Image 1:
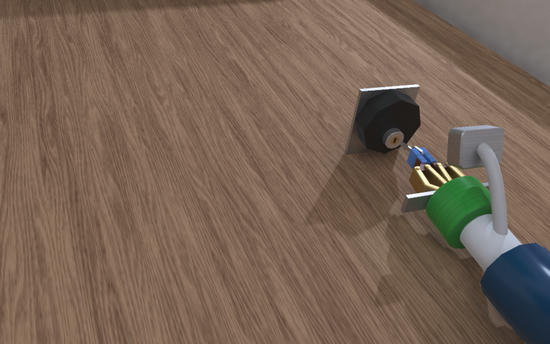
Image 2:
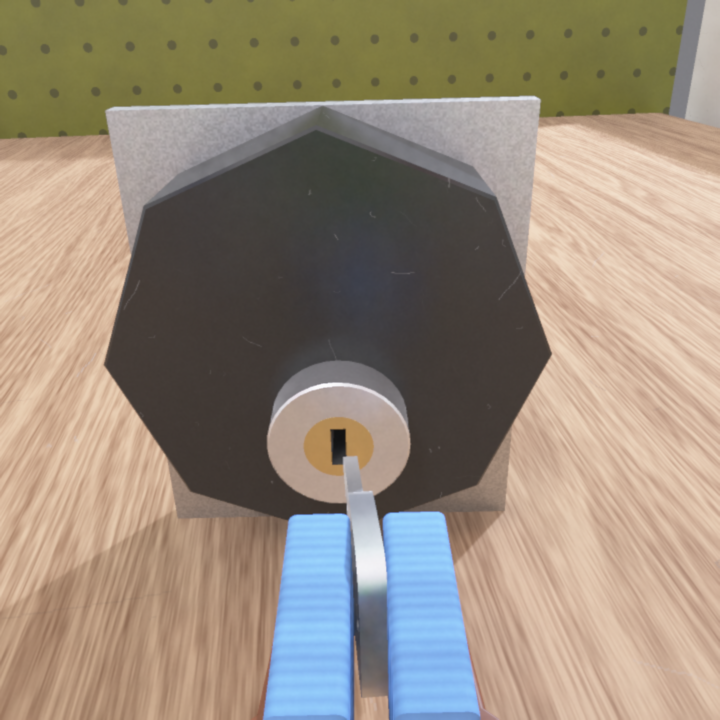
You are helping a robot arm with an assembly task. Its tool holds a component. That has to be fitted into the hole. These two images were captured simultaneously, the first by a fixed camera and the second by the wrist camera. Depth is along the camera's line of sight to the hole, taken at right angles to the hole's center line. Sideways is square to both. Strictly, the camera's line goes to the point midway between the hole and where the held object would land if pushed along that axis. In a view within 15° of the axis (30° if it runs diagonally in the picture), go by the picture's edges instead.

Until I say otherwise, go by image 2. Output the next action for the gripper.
Swing the component's back end 4° to the left and 9° away from the viewer, pivoting on its leading end. Move the component 2 mm to the left and 2 mm away from the viewer. Then guide it straight in.
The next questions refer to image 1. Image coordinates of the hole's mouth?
(394, 140)
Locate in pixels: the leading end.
(400, 143)
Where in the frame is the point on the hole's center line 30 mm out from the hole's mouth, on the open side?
(405, 153)
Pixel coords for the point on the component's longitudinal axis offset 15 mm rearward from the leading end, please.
(407, 148)
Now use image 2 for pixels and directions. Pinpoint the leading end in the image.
(350, 468)
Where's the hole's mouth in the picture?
(338, 446)
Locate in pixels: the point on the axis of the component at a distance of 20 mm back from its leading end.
(358, 527)
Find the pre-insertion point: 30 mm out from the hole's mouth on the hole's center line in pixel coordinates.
(334, 554)
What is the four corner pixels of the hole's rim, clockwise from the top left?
(330, 428), (345, 428), (347, 464), (331, 464)
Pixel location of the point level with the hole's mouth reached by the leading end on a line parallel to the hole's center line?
(350, 436)
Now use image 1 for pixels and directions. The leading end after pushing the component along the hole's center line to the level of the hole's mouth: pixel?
(396, 138)
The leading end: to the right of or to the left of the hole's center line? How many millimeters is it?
3 mm right
